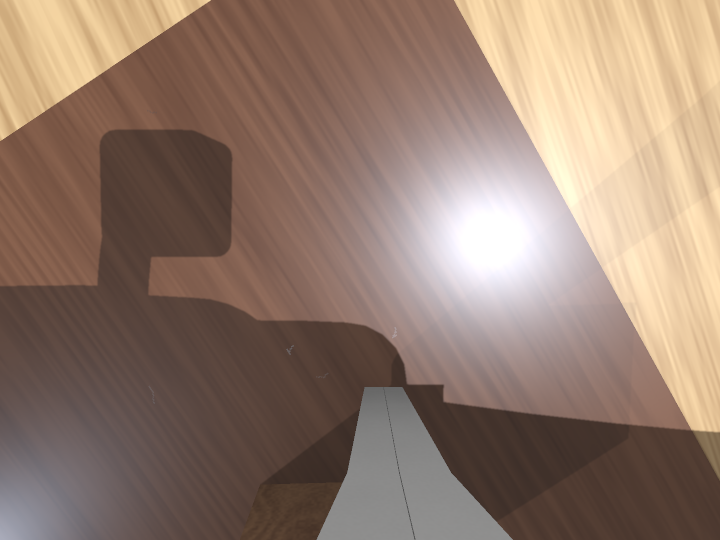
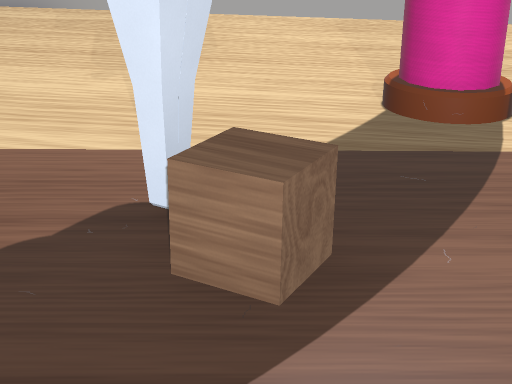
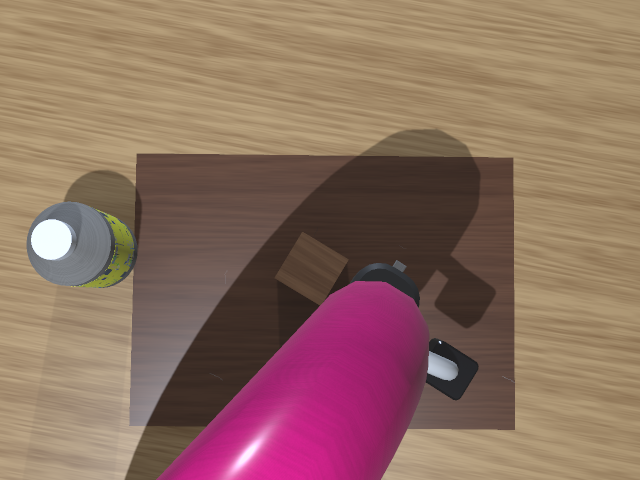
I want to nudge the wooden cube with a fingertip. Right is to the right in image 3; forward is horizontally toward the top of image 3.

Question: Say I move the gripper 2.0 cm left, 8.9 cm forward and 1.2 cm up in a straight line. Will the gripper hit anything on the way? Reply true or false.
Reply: true
